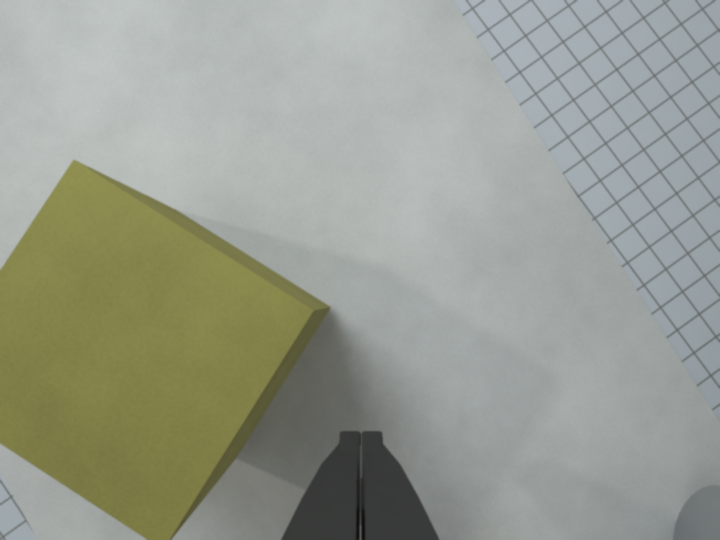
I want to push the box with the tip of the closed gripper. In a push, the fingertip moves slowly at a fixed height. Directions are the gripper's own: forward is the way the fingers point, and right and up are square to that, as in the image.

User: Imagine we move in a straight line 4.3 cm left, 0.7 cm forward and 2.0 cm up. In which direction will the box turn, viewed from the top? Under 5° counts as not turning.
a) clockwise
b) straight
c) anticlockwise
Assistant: b

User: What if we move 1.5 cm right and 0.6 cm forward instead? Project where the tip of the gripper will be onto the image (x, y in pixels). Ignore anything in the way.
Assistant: (408, 434)
